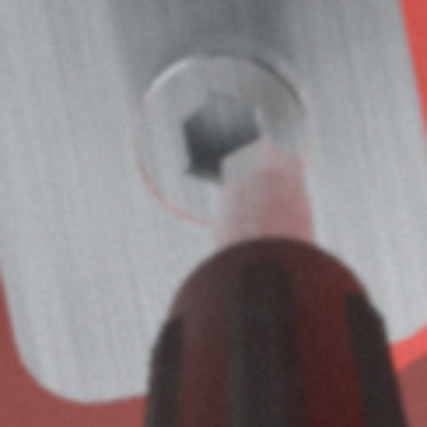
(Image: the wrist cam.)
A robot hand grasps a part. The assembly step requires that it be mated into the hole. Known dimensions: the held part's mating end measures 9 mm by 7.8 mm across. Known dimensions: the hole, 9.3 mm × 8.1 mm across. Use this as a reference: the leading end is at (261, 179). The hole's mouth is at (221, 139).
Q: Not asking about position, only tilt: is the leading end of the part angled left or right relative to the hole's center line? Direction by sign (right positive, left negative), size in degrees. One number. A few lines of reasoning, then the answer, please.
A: Leading end at (261, 179)
30 mm back along its center line: (269, 296)
If it were straight, that would be at (261, 276)
The difference has a component of 7.2 px right
At about 12.08 px/mm, that's 7.2 / 12.08 = 0.6 mm
Its back end leans asin(0.6 / 30) = 1° that way, so its leading end points left
Final answer: -1

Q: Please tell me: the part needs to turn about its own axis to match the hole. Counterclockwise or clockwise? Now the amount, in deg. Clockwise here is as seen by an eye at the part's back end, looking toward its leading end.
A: counterclockwise, 11 degrees

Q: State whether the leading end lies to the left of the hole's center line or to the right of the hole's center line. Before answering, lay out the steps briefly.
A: Leading end at (261, 179), hole at (221, 139)
Gap along the axis ≈ 13.2 mm
Pushed straight in, it lands at (261, 146)
Its miss has a component of 40.1 px right
Scale that way ≈ 9.24 px/mm
Offset = 40.1 / 9.24 = 4.3 mm
Final answer: right

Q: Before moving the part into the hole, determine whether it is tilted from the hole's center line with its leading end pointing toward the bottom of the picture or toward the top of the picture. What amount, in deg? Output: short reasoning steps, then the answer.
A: Leading end at (261, 179)
30 mm back along its center line: (269, 296)
If it were straight, that would be at (261, 276)
The difference has a component of 19.8 px toward the bottom of the picture
At about 11.89 px/mm, that's 19.8 / 11.89 = 1.7 mm
Its back end leans asin(1.7 / 30) = 3° that way, so its leading end points toward the top of the picture
Final answer: up, 3 degrees

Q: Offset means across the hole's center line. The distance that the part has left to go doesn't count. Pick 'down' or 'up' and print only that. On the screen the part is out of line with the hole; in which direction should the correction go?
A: up

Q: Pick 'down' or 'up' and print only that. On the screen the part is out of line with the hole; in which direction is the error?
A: down

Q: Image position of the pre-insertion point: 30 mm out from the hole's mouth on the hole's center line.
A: (213, 221)

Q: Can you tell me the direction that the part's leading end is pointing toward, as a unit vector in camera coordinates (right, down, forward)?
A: [-0.04, -0.11, 0.99]

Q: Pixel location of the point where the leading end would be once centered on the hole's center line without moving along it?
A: (218, 172)
